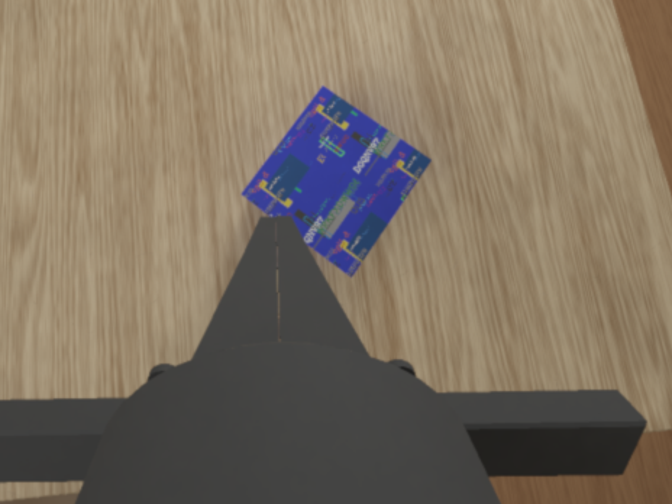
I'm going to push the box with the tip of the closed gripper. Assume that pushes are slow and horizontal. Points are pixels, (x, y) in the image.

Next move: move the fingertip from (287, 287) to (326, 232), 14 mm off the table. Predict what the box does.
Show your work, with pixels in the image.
In the image, it goes mostly up.
The center of mass is at (327, 183). Projected to the push's height, it's at (323, 186).
The push's line passes right of the center of mass.
Pushing up, right of the center of mass, turns it counterclockwise.
Answer: It slides, and turns counterclockwise by about 10° (seen from above).
